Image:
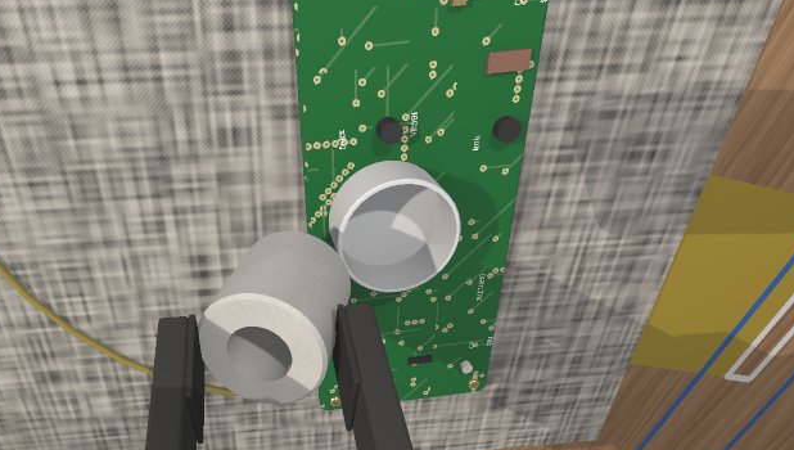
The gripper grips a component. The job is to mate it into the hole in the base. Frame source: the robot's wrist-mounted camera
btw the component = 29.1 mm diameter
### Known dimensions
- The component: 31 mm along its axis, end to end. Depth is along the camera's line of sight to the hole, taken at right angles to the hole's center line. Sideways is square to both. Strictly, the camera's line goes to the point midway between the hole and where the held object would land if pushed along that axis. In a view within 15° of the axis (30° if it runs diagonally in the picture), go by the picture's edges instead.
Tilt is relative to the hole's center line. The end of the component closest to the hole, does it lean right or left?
It leans right.
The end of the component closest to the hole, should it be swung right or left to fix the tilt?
It should be swung left.
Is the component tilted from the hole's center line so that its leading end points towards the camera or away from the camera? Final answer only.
away
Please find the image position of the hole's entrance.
(399, 239)
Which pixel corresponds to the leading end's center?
(295, 282)
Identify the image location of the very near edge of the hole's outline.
(383, 189)
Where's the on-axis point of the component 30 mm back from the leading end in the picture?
(260, 351)
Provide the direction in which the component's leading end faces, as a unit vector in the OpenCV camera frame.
[0.25, -0.52, 0.82]
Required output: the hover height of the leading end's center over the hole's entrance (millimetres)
6.5 mm
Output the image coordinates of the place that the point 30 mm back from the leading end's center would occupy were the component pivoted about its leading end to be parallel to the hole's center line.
(309, 355)
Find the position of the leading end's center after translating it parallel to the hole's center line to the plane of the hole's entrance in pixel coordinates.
(292, 270)
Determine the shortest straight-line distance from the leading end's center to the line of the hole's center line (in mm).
29.5 mm
